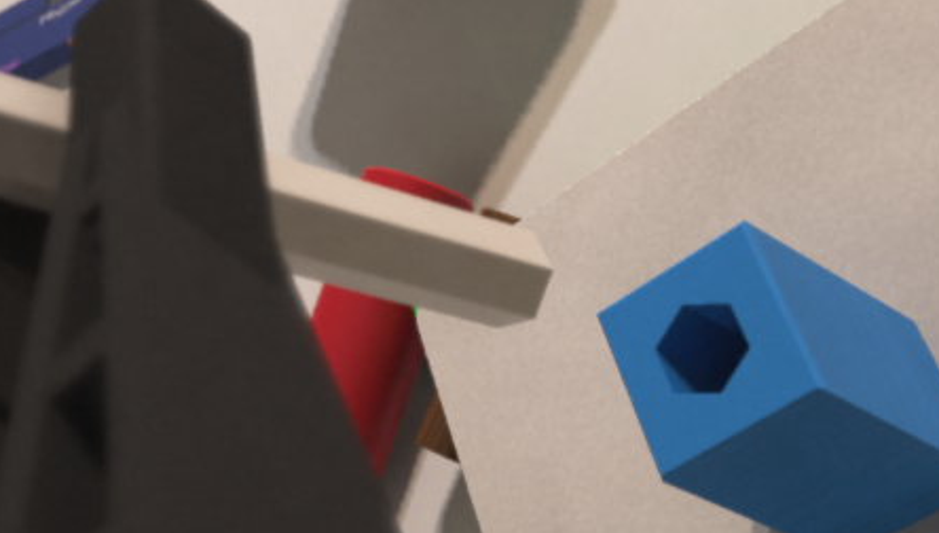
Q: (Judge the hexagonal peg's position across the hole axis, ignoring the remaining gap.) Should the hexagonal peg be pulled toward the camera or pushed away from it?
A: pushed
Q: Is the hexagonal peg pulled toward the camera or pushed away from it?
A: pulled
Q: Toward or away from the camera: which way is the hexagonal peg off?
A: Toward the camera
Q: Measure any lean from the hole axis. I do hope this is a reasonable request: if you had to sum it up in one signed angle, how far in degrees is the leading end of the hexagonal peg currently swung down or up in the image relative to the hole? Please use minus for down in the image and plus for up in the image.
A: +8°
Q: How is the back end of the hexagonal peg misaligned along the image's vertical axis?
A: Tilted down
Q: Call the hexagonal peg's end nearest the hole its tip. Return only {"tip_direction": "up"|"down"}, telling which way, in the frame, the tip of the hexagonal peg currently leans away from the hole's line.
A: {"tip_direction": "up"}
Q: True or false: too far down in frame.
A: True
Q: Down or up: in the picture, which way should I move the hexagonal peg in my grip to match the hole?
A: up
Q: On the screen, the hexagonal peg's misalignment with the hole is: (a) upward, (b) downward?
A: (b) downward
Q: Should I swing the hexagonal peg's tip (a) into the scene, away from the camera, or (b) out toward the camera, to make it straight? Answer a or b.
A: a
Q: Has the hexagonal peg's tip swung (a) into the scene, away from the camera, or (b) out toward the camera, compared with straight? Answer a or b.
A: b
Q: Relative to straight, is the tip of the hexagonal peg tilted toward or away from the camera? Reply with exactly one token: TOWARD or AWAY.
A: TOWARD
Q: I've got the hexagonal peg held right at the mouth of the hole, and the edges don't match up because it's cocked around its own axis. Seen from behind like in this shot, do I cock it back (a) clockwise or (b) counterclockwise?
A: a
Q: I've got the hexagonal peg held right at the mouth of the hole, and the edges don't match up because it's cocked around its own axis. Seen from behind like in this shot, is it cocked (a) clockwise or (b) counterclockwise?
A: b
